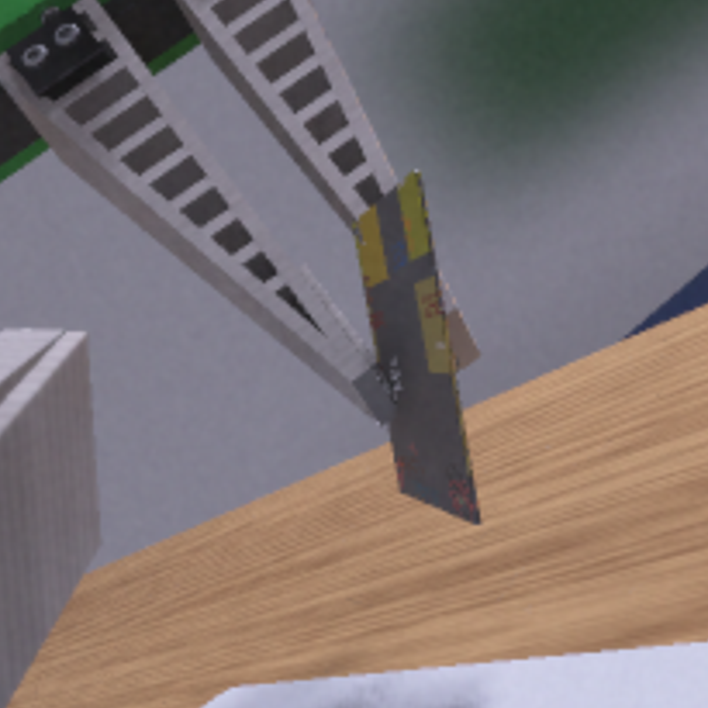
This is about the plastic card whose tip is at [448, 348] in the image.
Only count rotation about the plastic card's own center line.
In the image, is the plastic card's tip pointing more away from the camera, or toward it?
toward
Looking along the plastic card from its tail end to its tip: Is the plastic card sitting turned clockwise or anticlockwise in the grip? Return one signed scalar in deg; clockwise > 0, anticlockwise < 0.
-25
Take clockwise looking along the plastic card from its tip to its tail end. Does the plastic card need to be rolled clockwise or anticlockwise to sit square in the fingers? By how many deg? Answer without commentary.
anticlockwise, 25°
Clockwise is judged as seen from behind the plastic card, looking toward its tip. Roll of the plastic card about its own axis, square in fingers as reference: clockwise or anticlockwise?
anticlockwise
